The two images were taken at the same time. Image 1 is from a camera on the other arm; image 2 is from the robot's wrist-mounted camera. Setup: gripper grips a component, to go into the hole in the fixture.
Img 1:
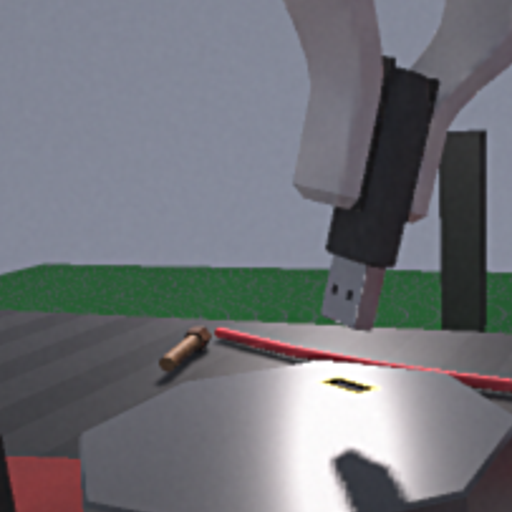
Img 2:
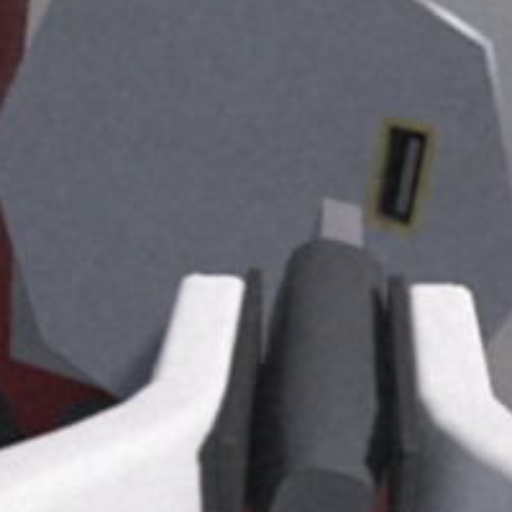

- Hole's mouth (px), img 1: [347, 385]
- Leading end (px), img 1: [345, 323]
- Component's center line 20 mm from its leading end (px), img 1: [368, 217]
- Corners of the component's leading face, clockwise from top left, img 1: [319, 314], [338, 317], [372, 332], [352, 329]
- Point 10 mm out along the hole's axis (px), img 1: [344, 338]
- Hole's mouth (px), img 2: [399, 176]
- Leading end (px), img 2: [326, 247]
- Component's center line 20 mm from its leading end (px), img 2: [323, 343]
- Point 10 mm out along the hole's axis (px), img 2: [382, 197]
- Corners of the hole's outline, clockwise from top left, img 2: [389, 124], [428, 133], [409, 227], [372, 218]
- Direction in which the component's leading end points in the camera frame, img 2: [-0.01, -0.47, 0.88]
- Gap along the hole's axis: 14.8 mm
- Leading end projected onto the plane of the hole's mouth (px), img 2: [358, 211]
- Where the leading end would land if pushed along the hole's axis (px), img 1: [350, 396]

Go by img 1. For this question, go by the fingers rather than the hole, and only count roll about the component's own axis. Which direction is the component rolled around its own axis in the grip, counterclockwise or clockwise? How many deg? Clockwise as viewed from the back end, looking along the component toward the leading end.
15 degrees clockwise

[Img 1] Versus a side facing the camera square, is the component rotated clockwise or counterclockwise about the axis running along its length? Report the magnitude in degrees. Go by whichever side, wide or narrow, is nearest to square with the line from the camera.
34 degrees counterclockwise

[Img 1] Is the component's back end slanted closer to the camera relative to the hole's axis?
No

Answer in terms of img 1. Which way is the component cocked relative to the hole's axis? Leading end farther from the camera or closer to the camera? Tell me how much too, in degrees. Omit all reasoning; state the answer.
6 degrees closer

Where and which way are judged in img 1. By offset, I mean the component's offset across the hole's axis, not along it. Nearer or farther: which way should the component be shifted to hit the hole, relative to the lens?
Farther

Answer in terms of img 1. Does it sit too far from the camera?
No.

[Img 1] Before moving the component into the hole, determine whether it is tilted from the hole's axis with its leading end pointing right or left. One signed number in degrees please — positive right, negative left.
-16

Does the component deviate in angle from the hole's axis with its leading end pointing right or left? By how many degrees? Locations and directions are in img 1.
16 degrees left

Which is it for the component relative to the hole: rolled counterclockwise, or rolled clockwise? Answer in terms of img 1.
Clockwise

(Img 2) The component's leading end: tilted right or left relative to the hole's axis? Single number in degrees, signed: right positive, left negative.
-15

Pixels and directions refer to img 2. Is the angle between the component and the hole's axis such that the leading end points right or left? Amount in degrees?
15 degrees left
